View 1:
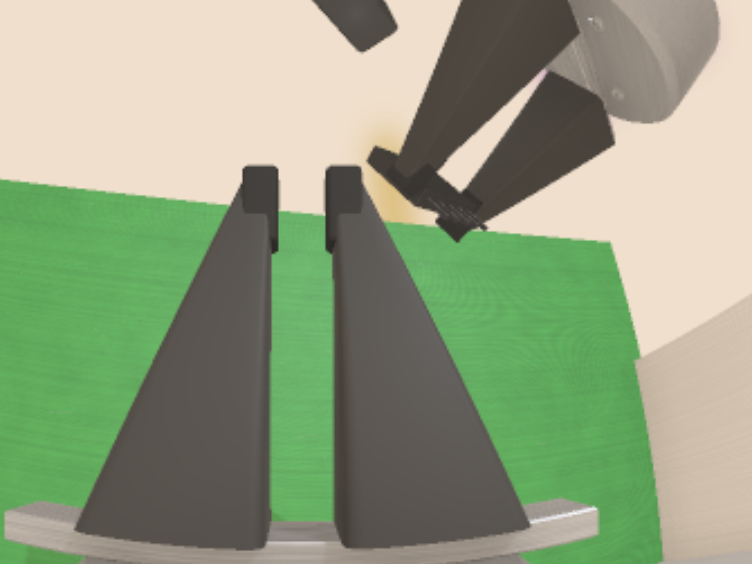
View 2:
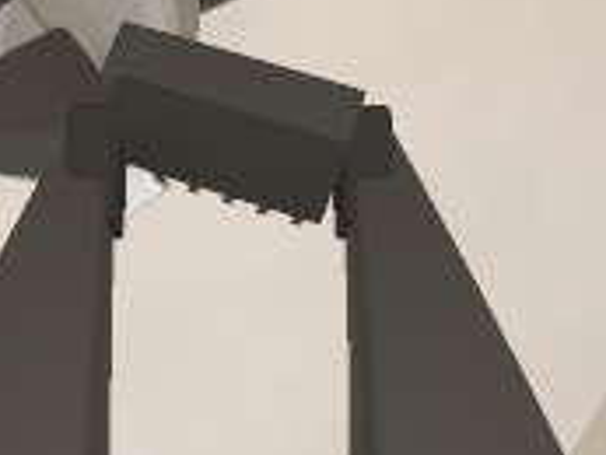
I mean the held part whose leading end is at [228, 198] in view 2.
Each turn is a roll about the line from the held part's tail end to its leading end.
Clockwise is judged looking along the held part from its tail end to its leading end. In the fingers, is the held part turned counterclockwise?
No
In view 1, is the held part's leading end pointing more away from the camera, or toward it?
Toward
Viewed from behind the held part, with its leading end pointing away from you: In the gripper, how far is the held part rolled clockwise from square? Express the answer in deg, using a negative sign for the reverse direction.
18
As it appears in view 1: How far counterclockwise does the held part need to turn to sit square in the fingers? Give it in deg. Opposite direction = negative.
-18
